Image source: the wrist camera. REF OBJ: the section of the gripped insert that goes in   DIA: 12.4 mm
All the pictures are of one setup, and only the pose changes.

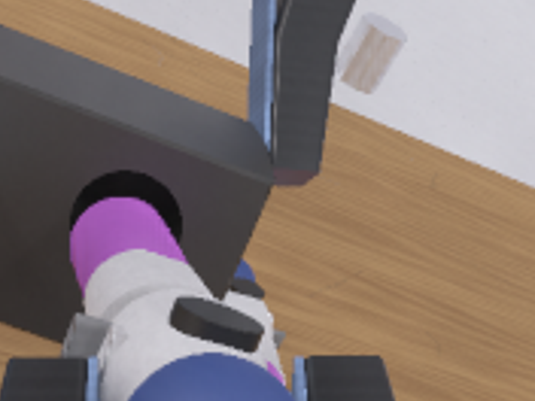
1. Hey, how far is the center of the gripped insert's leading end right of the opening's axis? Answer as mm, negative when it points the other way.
-1
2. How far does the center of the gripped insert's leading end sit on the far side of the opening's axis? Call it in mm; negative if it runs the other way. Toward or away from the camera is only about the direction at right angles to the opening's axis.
+1

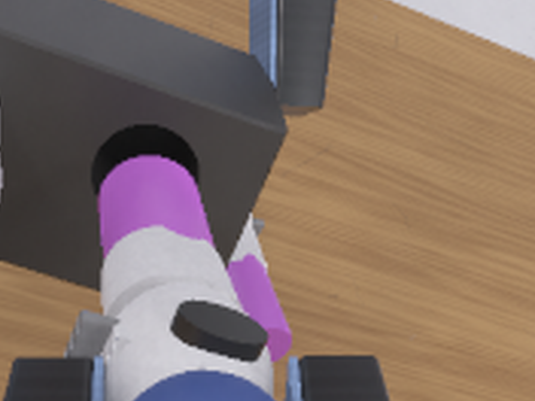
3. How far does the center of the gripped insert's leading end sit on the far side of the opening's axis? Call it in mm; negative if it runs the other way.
-2

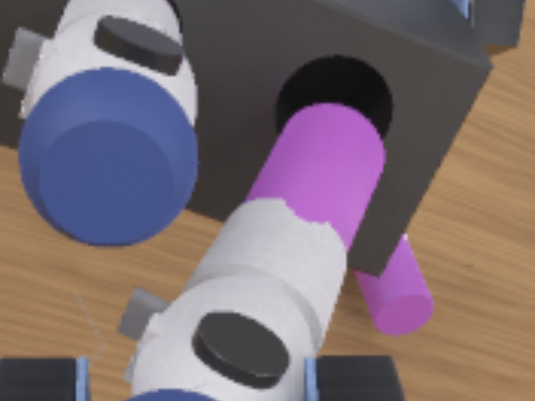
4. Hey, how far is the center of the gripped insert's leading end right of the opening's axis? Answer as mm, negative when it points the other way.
-1
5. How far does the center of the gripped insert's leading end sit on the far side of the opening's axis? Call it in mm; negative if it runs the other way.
+2

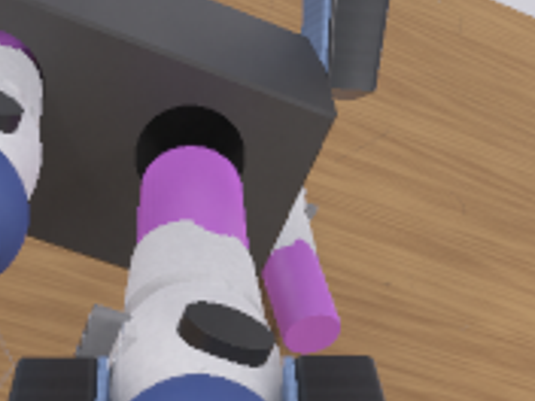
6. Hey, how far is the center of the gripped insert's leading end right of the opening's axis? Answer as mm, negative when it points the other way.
0
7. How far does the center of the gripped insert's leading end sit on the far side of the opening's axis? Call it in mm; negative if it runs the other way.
0

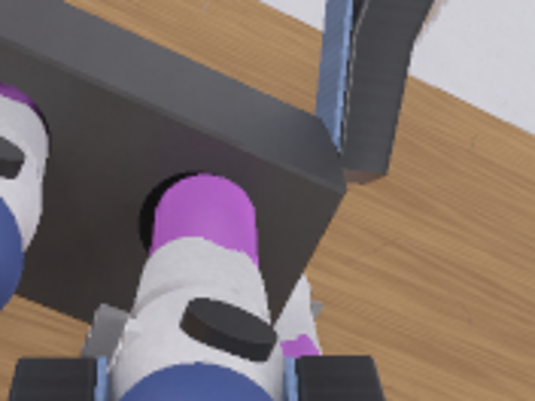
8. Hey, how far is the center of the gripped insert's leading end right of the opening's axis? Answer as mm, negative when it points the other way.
+1
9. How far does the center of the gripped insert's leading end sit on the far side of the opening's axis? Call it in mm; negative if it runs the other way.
-1

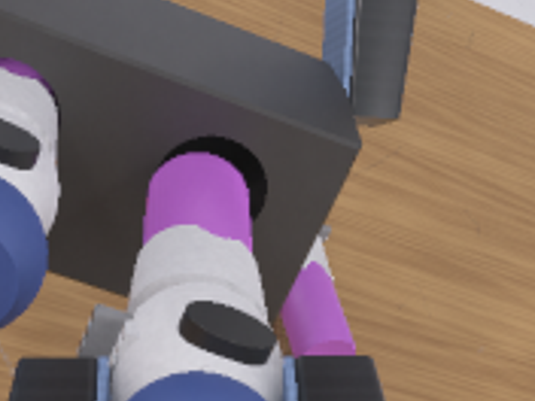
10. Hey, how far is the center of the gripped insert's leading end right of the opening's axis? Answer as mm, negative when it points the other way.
-2
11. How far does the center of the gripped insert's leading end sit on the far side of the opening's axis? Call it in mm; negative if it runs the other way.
0

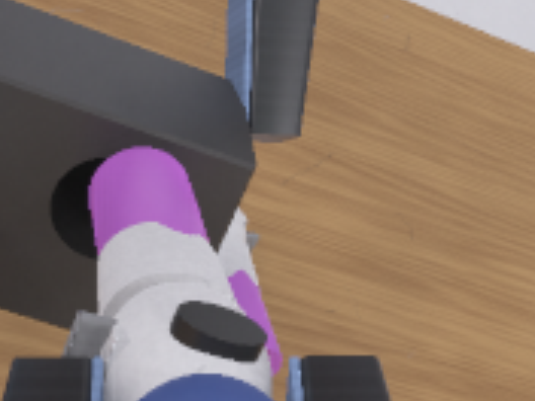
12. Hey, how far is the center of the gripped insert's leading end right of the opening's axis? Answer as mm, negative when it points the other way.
+4
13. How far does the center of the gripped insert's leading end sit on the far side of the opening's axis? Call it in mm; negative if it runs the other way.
-4
